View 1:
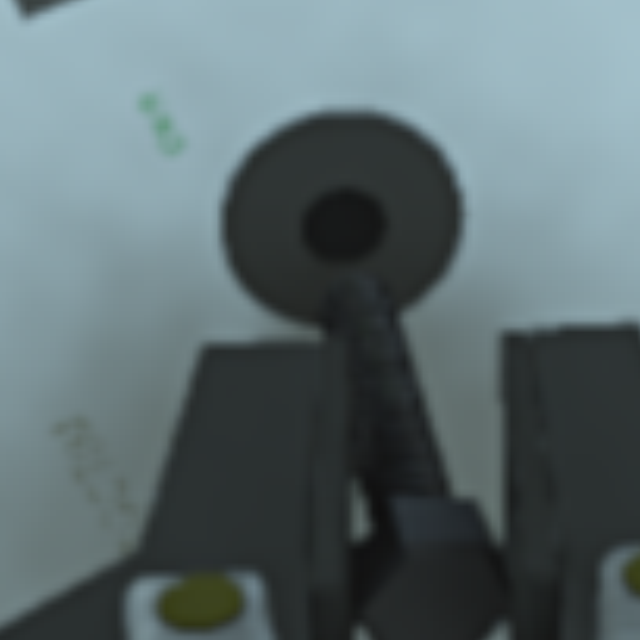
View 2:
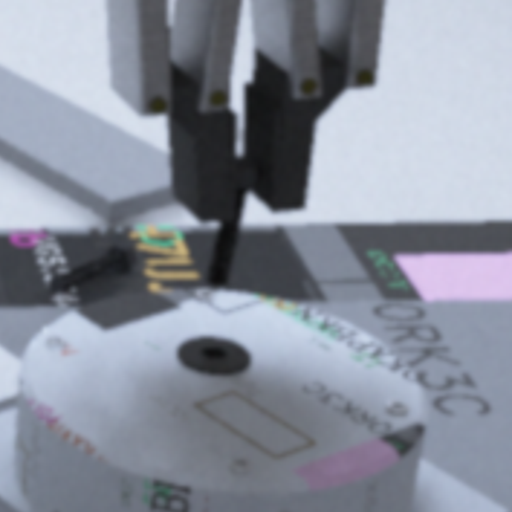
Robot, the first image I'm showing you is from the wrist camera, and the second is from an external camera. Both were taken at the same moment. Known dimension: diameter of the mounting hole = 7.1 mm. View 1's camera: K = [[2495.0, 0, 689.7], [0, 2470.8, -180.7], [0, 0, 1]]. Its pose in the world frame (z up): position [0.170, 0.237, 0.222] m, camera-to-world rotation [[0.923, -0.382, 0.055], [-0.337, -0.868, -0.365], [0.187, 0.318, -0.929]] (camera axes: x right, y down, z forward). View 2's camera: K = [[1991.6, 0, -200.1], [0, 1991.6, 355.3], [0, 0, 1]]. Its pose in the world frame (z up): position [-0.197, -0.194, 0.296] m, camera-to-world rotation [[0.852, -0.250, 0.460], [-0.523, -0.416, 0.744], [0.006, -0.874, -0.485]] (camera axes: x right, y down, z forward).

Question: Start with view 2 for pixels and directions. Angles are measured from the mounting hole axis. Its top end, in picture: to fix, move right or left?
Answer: left
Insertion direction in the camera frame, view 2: [-0.01, 0.87, 0.49]
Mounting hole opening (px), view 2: [214, 352]
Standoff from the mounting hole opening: 19.3 mm
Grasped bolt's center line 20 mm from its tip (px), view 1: [398, 465]
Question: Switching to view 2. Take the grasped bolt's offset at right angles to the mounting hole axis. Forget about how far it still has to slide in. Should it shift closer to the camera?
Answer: Yes
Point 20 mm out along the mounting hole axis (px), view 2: [222, 286]
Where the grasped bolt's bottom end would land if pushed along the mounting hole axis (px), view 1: [340, 187]
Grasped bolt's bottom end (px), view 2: [216, 282]
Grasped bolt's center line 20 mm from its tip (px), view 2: [232, 214]
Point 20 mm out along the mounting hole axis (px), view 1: [359, 353]
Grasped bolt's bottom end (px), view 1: [355, 305]
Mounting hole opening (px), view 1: [344, 226]
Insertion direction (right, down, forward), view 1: [-0.19, -0.32, 0.93]
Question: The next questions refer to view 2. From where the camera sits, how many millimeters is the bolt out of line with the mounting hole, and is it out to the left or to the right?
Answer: 1.6 mm, to the left
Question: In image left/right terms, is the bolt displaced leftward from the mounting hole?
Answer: Yes
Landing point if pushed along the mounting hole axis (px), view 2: [208, 346]
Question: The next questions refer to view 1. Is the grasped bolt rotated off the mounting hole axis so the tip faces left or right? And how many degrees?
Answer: 4 degrees left
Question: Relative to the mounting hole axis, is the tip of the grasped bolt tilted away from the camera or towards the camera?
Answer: Towards
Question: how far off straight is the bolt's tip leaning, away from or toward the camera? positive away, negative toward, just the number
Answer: -3°
